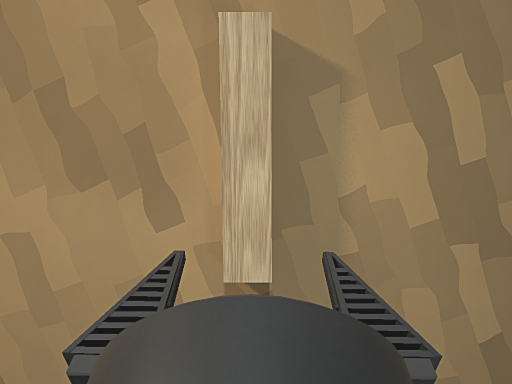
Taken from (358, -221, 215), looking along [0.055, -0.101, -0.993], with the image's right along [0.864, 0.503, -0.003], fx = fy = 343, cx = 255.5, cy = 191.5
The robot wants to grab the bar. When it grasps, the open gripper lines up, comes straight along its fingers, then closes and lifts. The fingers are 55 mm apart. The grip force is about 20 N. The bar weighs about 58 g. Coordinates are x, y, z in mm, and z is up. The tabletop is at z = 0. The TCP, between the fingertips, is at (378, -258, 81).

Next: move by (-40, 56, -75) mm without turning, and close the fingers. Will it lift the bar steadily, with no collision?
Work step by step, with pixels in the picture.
Open fingertips: (198, 106) and (291, 106)
Their height above the table: 6 mm
Way in: clear.
The fingers overlap it by 20 mm from their tips.
Width at the pads: 27 mm
Once gripped, the pads press on it head-on.
Weight: about 58 g
Center of mass: (247, 153)
The pads can hold that.
Answer: Yes
